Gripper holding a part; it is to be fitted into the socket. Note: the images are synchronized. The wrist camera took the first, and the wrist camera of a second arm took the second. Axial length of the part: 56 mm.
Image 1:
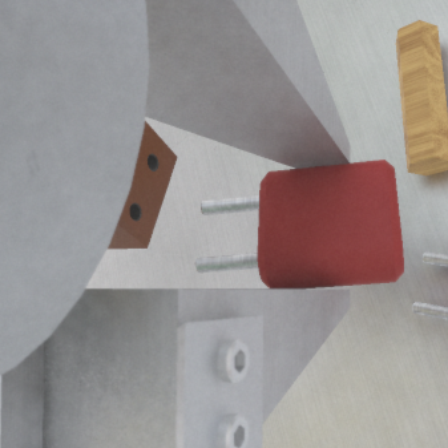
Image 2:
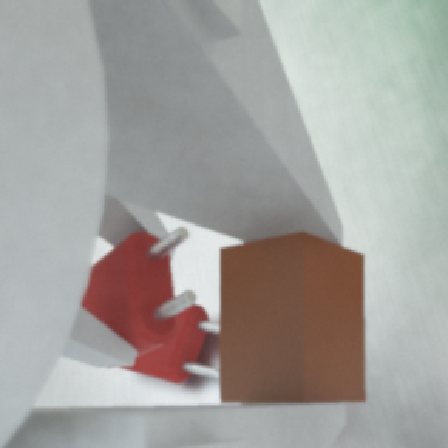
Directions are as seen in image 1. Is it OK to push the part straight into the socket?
No. Swing the part's back end 16 degrees toward the viewer, pivoting on its tip. Move the part 16 mm toward the top of the picture and 10 mm away from the viewer. Then slide it straight in.
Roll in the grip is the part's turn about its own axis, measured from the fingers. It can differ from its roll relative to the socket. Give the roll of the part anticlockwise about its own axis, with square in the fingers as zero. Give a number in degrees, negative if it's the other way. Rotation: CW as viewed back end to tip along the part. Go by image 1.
-25
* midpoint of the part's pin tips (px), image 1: [199, 236]
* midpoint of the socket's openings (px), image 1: [144, 186]
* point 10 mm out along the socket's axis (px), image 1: [170, 184]
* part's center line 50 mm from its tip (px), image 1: [375, 220]
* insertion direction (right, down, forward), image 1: [-0.91, 0.01, 0.41]
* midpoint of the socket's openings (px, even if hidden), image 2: [256, 322]
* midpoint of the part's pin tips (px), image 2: [187, 264]
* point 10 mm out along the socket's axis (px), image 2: [227, 324]
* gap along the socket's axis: 26 mm
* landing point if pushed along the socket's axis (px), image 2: [259, 251]
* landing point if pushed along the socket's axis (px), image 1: [129, 239]
